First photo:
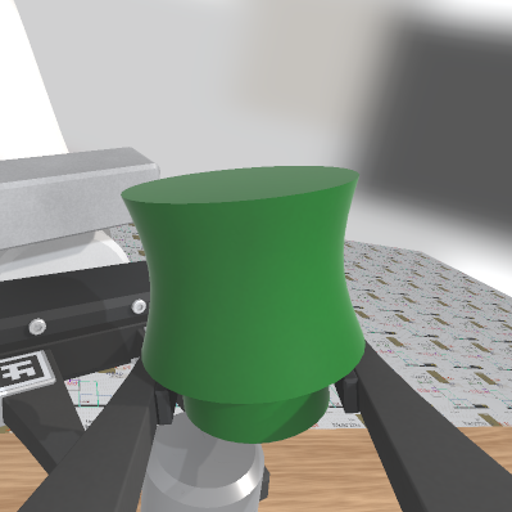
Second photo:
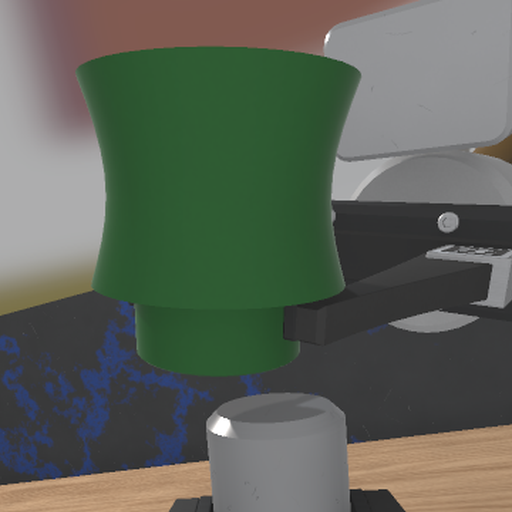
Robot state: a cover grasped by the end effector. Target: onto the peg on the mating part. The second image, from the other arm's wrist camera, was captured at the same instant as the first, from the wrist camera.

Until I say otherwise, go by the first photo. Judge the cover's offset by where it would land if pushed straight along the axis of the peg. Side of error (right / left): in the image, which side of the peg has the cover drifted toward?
Right
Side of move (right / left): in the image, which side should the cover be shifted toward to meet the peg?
Left
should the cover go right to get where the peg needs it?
no
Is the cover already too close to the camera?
No
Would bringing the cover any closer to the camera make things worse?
No
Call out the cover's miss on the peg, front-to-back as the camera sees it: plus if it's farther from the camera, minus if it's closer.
+3 mm
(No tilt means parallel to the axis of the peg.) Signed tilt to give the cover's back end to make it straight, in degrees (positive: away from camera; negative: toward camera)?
-5°
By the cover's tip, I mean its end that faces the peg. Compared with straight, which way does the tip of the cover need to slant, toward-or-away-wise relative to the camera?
Away from the camera
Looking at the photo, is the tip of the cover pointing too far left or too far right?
It's pointing too far right.
